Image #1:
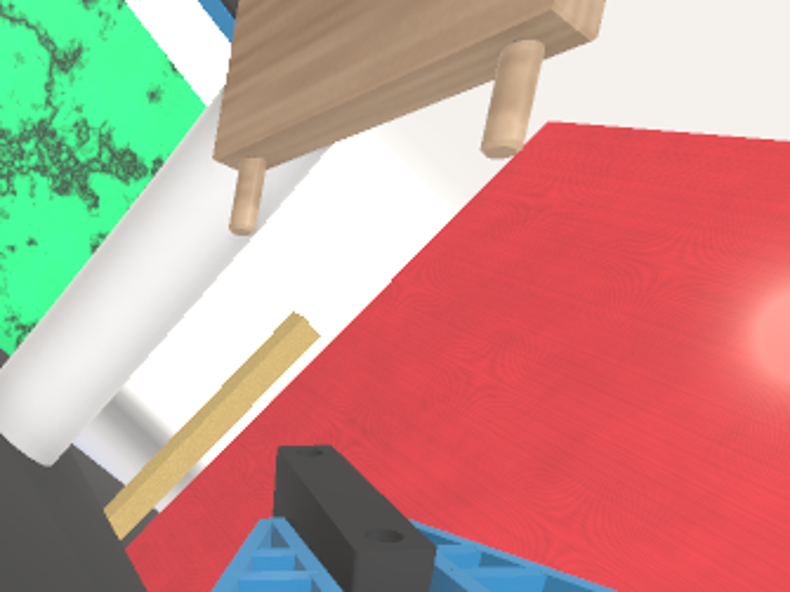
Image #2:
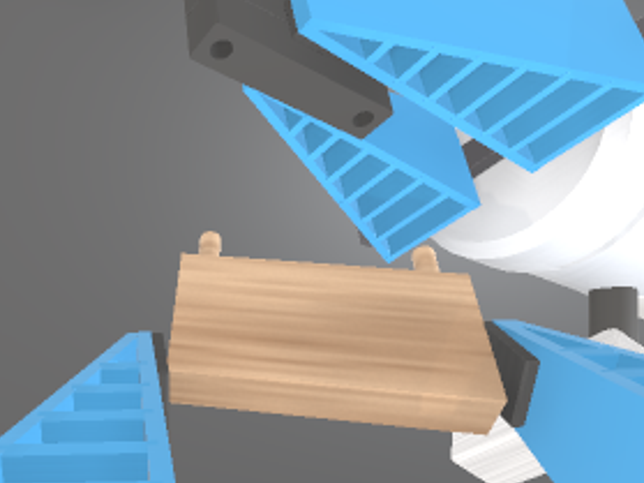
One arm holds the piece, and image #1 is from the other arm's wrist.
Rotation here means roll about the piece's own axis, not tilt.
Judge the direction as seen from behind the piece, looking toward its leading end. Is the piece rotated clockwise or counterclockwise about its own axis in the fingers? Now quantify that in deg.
1° clockwise
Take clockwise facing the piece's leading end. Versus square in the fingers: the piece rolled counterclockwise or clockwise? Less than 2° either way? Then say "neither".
neither
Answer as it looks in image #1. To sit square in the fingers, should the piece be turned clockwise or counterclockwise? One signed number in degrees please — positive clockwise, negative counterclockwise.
1
